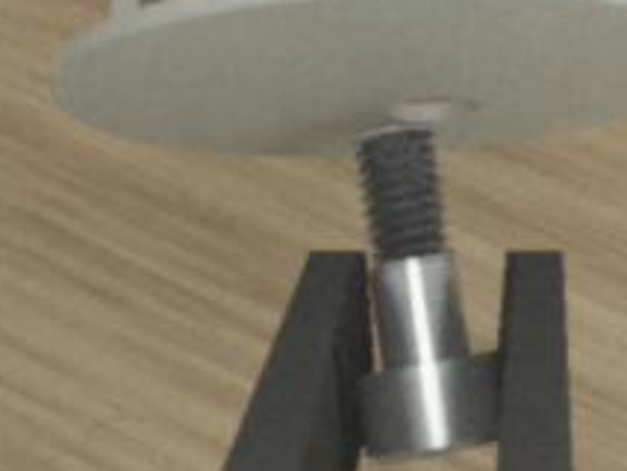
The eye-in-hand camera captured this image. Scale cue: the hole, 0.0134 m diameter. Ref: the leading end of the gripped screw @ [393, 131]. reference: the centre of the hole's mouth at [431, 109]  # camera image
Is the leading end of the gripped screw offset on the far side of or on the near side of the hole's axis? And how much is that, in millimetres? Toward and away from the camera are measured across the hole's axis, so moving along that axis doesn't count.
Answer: Far side, 2 mm

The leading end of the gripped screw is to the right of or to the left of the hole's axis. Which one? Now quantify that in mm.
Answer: Left, 5 mm

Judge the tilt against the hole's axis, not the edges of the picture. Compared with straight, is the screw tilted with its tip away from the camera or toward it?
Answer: It's tilted with its tip toward the camera.

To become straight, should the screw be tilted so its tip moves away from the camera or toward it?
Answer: It should be tilted so its tip moves away from the camera.

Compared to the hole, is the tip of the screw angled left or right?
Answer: Left.

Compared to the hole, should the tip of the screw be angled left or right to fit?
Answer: Right.

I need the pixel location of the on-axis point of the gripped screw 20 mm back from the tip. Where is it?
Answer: [415, 280]

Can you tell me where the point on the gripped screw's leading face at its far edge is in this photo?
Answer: [394, 137]

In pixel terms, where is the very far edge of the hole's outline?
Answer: [431, 120]

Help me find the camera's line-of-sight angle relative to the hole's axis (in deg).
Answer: 77°

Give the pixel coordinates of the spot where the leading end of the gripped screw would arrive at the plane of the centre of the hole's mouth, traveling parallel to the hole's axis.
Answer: [392, 114]
